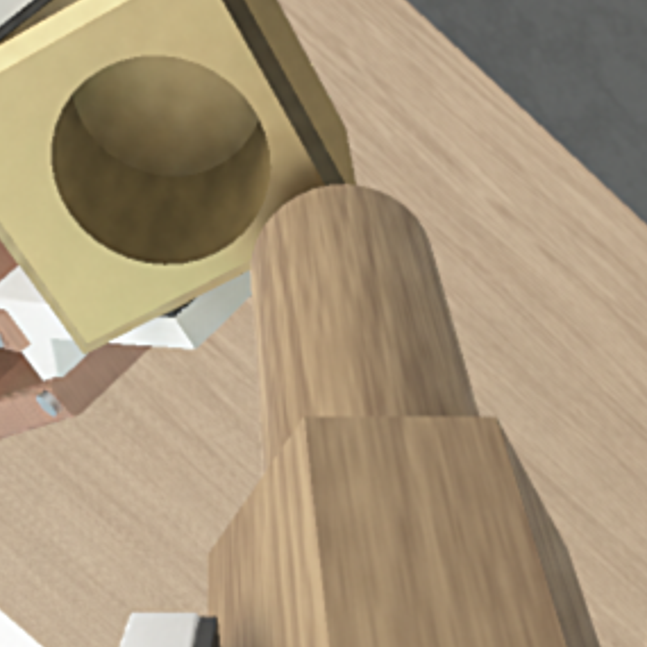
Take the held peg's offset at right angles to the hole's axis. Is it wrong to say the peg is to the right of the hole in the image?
No

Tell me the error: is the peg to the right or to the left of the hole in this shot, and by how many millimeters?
To the right, 22 millimeters

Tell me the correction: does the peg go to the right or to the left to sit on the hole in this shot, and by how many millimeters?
To the left, 22 millimeters

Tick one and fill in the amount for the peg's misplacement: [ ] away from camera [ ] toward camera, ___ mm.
Away from camera, 12 mm
